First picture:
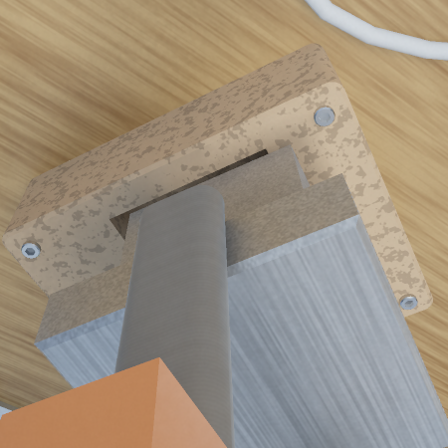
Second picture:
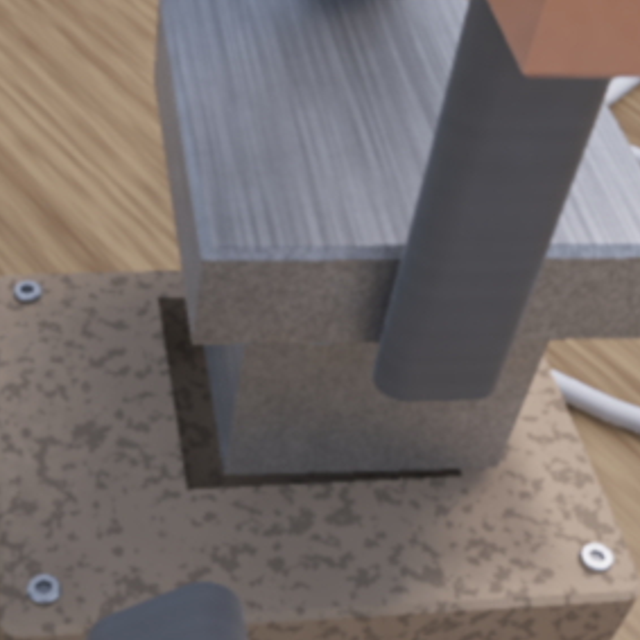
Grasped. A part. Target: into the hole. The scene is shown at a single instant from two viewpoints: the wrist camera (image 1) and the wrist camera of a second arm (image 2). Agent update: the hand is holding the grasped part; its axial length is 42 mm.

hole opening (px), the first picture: x=224, y=249
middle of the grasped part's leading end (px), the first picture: x=244, y=245
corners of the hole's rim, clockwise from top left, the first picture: x=109, y=219, x=265, y=148, x=332, y=276, x=190, y=332
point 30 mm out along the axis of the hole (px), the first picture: x=228, y=348
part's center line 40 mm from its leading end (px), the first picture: x=259, y=390
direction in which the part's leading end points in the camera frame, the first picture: [-0.02, -0.51, 0.86]
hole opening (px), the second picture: x=301, y=382
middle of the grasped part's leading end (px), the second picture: x=337, y=372
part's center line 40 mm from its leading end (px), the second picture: x=396, y=123
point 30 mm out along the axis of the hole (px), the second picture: x=336, y=209
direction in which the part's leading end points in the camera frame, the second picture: [-0.06, 0.65, 0.76]
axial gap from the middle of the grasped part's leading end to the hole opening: 2 mm
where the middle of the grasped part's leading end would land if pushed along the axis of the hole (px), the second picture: x=335, y=381
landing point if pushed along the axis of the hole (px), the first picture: x=244, y=241
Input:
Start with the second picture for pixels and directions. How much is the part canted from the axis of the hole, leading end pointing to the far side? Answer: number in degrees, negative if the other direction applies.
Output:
-1
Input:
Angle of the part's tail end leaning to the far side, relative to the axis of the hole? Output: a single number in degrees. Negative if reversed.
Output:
1
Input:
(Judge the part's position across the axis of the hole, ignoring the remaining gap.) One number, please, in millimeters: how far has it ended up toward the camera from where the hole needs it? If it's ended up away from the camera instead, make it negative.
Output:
-1 mm
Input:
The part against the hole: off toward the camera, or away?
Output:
away
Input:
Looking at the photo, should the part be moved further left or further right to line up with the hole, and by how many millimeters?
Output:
Further left, 5 mm
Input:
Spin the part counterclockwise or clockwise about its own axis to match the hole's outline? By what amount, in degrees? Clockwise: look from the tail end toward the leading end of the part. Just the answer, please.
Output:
counterclockwise, 1°
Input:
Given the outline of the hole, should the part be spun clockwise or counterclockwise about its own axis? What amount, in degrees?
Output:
counterclockwise, 1°
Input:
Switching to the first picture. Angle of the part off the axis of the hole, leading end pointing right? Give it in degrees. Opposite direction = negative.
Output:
0
